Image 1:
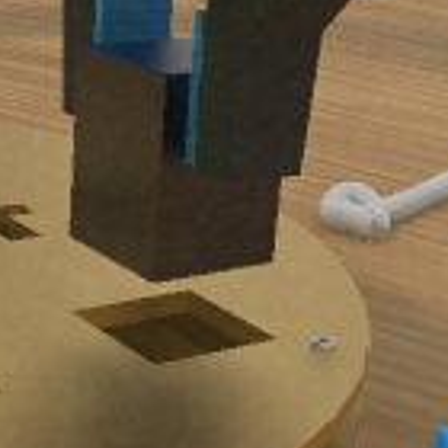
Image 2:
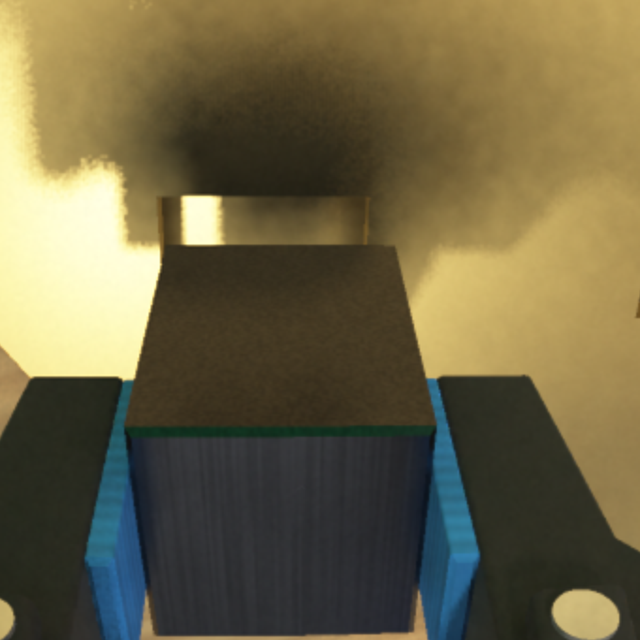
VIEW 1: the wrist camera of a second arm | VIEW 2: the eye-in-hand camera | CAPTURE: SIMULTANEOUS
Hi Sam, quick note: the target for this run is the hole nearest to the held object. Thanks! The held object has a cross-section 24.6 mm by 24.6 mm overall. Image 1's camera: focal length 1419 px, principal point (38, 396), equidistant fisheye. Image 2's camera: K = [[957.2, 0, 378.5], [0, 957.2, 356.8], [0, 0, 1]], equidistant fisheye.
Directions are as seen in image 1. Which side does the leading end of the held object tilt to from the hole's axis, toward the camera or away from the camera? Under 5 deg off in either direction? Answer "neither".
neither

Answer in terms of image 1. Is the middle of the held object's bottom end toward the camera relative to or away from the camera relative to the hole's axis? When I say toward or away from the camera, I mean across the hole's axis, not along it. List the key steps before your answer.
Image 1: leading end at (169, 251), hole at (173, 324)
Image 2: leading end at (280, 340), hole at (263, 290)
Let g be the gap along the axis, d the offset away from image 1's camera, and s the offset to the right in image 1
s ≈ -1.6 mm
In image 1 it looks 12.2 mm out along the axis: 0.93 g + 0.37 d = 12.2
In image 2 it looks 2.1 mm across the axis (right is positive): 0.82 d - 0.57 s = 2.1
Solving: g = 12.5 mm, d = 1.4 mm
=> Away

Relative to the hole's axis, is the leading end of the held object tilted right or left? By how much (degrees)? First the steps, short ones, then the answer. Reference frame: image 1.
Leading end at (169, 251)
30 mm back along its center line: (182, 76)
If it were straight, that would be at (182, 76)
The difference has a component of 0.0 px right
At about 6.23 px/mm, that's 0.0 / 6.23 = 0.0 mm
Its back end leans asin(0.0 / 30) = 0° that way
=> 0 deg

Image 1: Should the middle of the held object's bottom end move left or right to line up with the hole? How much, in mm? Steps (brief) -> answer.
Leading end at (169, 251), hole at (173, 324)
Gap along the axis ≈ 12.5 mm
Pushed straight in, it lands at (164, 320)
Its miss has a component of 9.1 px left
Scale that way ≈ 5.88 px/mm
Offset = 9.1 / 5.88 = 1.5 mm
=> Right, 1.5 mm
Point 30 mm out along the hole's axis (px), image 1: (186, 153)
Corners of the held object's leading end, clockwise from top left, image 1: (73, 239), (185, 223), (267, 264), (152, 284)
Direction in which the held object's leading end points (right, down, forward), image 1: [-0.04, 0.91, 0.42]
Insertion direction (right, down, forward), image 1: [-0.04, 0.91, 0.42]
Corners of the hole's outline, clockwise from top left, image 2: (156, 196), (369, 197), (360, 375), (168, 375)
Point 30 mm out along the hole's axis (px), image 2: (259, 435)
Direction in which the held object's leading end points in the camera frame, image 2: [-0.09, -0.54, 0.84]
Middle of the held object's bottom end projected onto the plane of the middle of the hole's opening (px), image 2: (280, 287)
